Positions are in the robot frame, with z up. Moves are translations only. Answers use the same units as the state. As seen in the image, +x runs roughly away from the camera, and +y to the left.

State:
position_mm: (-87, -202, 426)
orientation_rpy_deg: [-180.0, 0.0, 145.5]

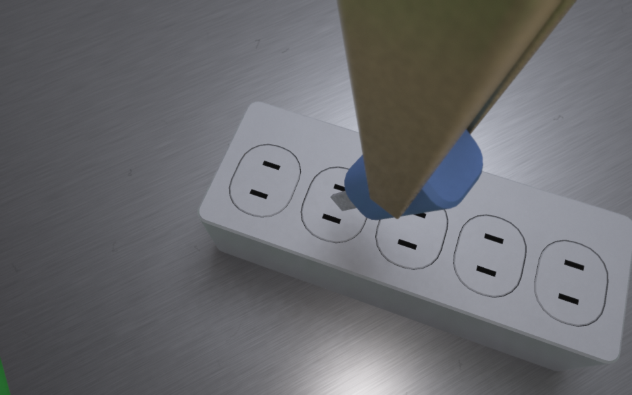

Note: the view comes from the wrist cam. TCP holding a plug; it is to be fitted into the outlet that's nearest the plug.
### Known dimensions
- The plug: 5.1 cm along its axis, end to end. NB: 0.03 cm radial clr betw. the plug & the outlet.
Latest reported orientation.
[-180.0, 0.0, 145.5]
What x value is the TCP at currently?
-87
